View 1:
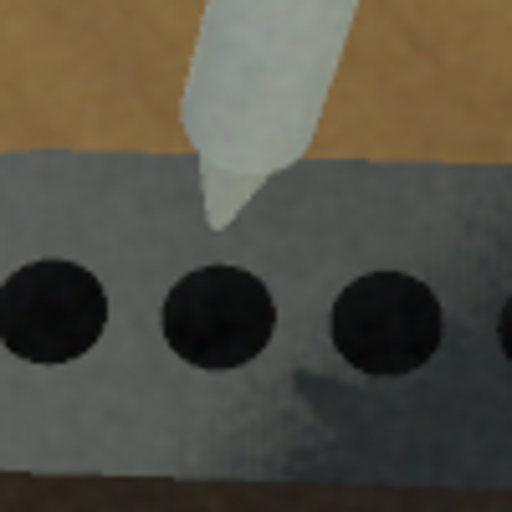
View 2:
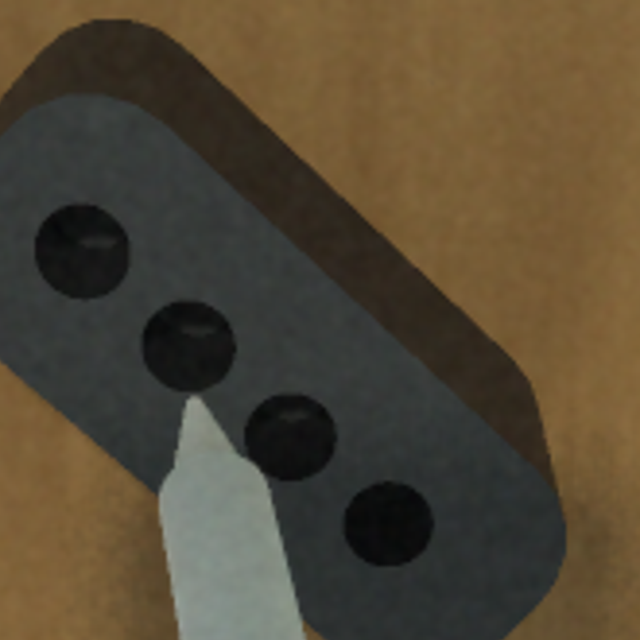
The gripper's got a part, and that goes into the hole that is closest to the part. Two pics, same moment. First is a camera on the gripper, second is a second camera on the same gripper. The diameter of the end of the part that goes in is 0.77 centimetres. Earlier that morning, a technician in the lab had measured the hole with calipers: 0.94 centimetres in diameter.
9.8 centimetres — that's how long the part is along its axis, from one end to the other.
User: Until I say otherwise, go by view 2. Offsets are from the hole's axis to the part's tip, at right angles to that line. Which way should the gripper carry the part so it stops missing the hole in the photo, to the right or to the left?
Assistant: It should carry it to the left.
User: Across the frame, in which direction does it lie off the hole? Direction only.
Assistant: right
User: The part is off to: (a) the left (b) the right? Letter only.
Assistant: b
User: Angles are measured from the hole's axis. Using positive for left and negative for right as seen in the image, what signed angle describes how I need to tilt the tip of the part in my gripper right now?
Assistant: -8°
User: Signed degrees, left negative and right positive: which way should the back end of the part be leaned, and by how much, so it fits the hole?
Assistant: -8°
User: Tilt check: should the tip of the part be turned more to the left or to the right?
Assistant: right
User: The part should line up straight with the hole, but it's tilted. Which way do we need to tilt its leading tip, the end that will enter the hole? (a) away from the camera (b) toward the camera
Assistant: a
